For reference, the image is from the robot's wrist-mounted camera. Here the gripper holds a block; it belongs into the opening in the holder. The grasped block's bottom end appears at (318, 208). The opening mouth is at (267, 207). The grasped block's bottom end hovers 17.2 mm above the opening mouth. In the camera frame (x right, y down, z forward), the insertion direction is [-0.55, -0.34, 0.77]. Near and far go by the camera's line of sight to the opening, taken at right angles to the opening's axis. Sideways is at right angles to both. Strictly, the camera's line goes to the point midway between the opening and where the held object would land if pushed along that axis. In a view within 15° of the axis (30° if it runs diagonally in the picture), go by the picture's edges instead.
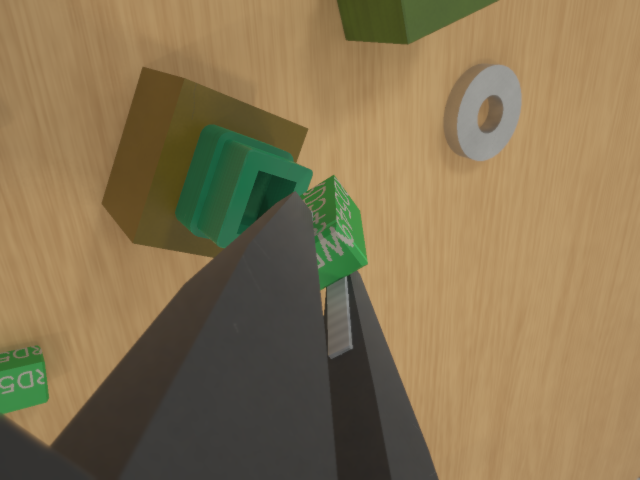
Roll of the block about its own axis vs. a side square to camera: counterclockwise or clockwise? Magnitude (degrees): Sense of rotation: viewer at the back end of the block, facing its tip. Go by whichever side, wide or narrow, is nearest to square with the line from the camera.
Counterclockwise, 35°
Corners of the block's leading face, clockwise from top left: (282, 209), (332, 177), (354, 208), (304, 237)

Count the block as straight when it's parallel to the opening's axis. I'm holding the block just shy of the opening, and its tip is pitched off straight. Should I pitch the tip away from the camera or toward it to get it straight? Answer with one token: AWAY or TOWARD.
TOWARD

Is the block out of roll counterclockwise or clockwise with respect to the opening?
Clockwise

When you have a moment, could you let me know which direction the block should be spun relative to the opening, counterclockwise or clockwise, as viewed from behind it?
Counterclockwise
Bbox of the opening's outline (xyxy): [236, 170, 296, 242]

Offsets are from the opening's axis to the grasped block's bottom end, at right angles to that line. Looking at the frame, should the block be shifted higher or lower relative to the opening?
Lower

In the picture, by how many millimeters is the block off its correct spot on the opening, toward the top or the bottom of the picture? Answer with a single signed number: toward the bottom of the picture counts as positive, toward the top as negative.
-6.3 mm
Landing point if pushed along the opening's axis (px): (284, 190)

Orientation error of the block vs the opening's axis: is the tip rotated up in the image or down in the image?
Up

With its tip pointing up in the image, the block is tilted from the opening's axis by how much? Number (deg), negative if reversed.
25

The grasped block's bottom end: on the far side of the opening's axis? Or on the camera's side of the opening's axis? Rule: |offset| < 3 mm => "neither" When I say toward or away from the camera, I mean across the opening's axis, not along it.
neither

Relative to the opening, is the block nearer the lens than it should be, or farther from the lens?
Farther
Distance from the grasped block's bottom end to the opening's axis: 6.6 mm
